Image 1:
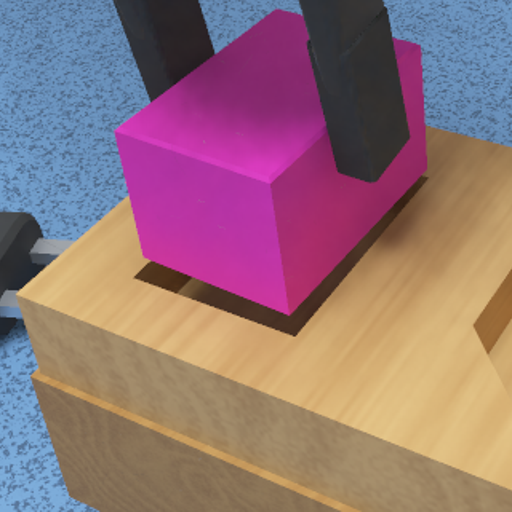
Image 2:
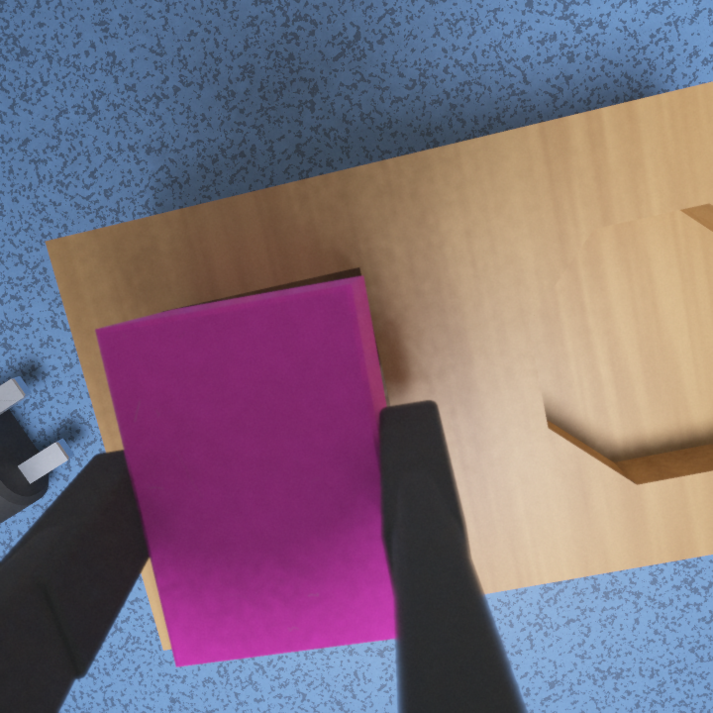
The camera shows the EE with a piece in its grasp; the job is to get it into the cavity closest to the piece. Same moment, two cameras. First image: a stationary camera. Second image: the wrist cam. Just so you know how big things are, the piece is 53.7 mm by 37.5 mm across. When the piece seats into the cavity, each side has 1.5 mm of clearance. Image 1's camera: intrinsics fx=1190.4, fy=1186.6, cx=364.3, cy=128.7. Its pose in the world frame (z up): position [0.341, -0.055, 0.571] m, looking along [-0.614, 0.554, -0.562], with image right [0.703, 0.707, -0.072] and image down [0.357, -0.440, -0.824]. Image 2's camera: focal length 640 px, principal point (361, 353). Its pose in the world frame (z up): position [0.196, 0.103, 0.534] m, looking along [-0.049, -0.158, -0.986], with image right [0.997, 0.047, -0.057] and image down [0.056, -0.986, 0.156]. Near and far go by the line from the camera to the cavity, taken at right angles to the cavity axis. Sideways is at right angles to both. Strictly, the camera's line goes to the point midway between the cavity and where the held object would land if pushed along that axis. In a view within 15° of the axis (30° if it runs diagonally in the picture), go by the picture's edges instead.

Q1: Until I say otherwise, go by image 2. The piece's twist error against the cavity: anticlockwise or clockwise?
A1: The twist error is clockwise.
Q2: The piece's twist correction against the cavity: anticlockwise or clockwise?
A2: The twist correction is anticlockwise.
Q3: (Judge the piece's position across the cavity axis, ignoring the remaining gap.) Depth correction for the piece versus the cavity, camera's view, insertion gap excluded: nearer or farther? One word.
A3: farther
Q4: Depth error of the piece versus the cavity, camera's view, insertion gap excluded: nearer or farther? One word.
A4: nearer
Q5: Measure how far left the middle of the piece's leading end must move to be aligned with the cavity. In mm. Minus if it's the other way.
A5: +0.2
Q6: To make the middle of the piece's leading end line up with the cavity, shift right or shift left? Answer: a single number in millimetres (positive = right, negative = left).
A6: -0.2
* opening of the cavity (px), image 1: (287, 225)
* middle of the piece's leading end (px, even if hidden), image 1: (290, 214)
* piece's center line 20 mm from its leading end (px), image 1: (280, 138)
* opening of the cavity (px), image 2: (292, 426)
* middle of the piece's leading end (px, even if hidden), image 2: (294, 426)
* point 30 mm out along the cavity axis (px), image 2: (261, 478)
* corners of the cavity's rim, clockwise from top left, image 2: (161, 311), (359, 267), (419, 537), (231, 572)
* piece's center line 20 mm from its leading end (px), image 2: (275, 458)
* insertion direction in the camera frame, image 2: [0.06, -0.16, 0.99]
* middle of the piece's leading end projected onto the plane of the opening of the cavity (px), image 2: (296, 422)
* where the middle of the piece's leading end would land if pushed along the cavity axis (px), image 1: (292, 225)
